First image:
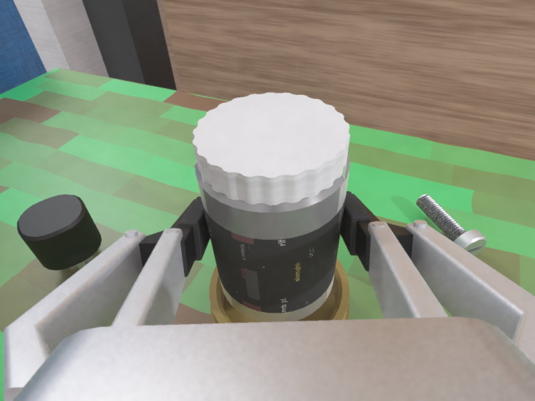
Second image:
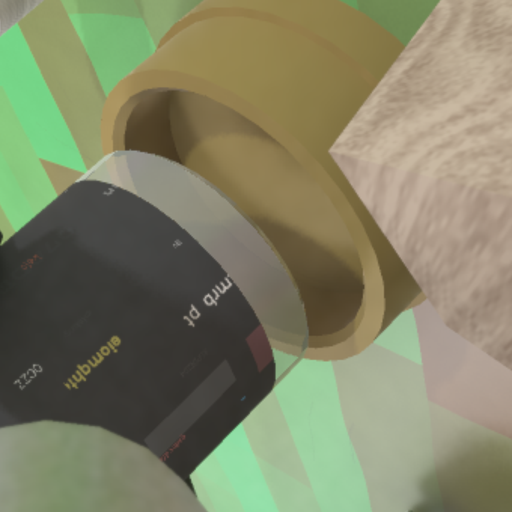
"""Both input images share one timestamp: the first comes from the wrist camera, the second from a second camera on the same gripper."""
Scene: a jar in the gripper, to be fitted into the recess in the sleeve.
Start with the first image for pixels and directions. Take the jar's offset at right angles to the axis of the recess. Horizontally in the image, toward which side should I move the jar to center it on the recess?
The right.
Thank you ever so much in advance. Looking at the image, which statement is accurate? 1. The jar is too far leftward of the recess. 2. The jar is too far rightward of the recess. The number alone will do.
1
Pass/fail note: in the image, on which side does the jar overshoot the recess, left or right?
Left
